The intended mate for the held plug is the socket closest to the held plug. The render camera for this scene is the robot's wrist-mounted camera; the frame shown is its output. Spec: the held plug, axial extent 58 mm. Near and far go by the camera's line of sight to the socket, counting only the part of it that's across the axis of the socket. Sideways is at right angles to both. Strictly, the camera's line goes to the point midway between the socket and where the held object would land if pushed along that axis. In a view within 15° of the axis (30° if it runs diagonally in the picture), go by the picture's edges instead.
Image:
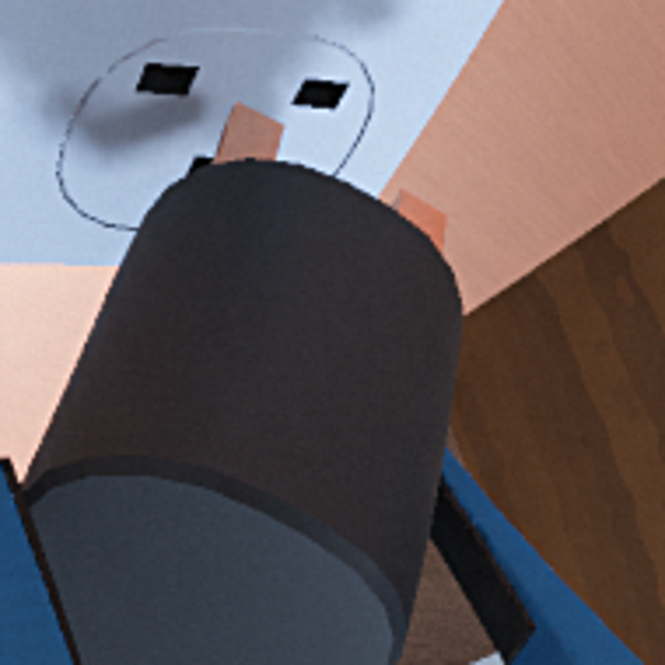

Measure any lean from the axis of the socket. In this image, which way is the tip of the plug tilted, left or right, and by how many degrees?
Right, 25 degrees
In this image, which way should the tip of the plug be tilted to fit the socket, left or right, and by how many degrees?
Left, 25 degrees
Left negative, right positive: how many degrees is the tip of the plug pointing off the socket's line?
25°
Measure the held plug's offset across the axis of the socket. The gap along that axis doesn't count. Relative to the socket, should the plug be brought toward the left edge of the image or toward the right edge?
It should be brought toward the left edge.
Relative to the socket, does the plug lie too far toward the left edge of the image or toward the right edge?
It lies too far toward the right edge.
